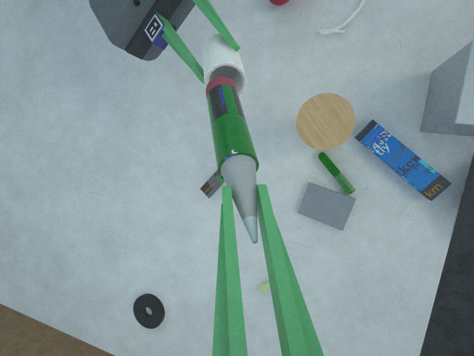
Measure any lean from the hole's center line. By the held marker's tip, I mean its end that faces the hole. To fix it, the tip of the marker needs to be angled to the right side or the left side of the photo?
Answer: It needs to be angled to the right side.
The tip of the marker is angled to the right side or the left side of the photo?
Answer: It is angled to the left side.
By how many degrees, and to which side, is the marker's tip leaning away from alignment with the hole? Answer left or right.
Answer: 2 degrees, left
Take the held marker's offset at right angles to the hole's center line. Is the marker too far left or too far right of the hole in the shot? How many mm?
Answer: Left, 3.5 mm
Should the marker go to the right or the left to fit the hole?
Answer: It should go to the right.
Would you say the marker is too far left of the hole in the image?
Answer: Yes
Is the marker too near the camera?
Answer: Yes
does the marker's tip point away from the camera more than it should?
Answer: no
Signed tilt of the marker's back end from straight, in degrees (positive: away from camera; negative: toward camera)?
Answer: +3°
